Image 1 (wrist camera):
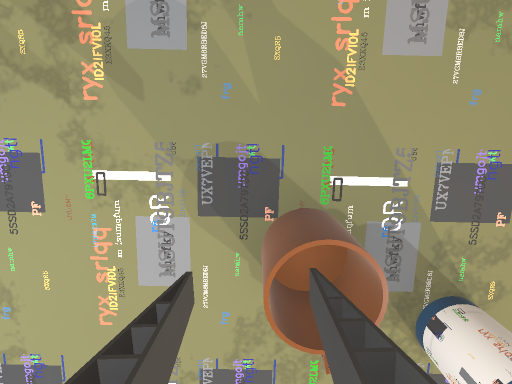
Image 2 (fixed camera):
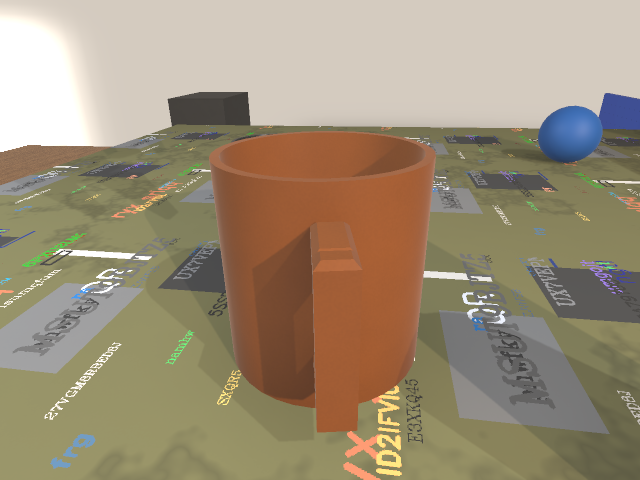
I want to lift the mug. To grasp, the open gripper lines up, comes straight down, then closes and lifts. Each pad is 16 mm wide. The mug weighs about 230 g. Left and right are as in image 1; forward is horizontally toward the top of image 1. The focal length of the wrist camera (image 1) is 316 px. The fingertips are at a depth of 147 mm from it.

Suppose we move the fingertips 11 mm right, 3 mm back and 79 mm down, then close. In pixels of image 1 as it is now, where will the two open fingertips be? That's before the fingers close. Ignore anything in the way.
(231, 238) and (306, 235)

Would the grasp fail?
Yes

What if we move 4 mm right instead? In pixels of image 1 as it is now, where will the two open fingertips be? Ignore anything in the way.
(203, 286) and (319, 283)

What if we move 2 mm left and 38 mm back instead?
(192, 359) and (303, 356)

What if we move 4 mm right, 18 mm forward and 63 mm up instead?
(159, 338) and (368, 332)

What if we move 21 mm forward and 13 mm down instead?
(196, 234) and (306, 231)
